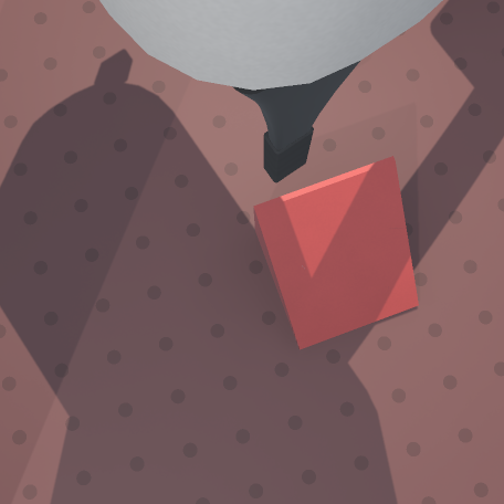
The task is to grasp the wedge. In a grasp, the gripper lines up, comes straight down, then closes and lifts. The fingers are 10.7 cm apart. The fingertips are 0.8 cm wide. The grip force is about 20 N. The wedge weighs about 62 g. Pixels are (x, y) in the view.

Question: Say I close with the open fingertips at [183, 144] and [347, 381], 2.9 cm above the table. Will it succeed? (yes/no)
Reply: no
